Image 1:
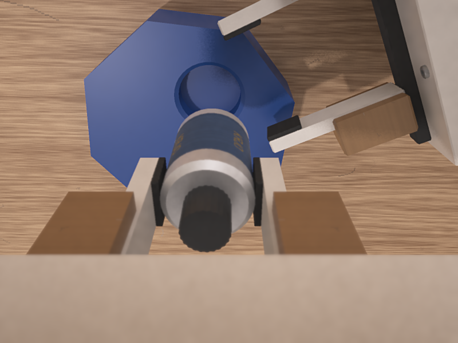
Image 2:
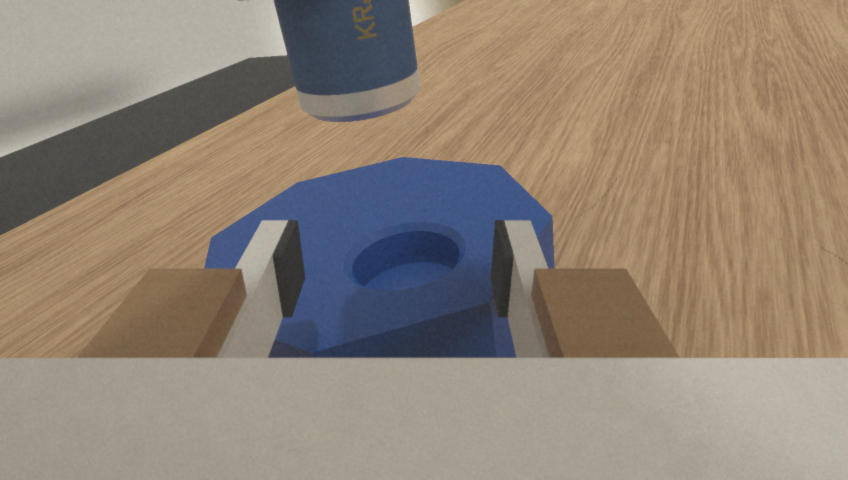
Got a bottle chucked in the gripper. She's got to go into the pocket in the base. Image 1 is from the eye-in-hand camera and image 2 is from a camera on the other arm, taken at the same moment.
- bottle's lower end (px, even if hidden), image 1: (212, 140)
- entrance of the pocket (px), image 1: (209, 97)
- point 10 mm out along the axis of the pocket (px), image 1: (208, 105)
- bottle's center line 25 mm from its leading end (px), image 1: (210, 172)
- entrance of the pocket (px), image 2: (404, 253)
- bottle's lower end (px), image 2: (361, 103)
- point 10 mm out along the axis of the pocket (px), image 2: (397, 222)
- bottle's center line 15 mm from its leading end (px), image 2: (349, 36)
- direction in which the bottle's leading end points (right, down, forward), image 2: [0.12, 0.84, 0.53]
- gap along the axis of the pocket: 44 mm
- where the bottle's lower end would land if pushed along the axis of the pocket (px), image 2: (396, 259)
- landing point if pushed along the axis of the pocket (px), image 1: (216, 99)
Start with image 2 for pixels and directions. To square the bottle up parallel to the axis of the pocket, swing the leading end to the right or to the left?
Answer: right
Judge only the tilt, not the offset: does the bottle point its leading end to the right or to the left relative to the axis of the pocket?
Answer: left
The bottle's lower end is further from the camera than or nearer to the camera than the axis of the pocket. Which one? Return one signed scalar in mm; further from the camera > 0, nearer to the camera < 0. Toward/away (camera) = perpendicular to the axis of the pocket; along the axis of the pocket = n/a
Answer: -2
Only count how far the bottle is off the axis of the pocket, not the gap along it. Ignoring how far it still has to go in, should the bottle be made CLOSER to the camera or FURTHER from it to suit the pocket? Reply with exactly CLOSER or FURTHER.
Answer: FURTHER
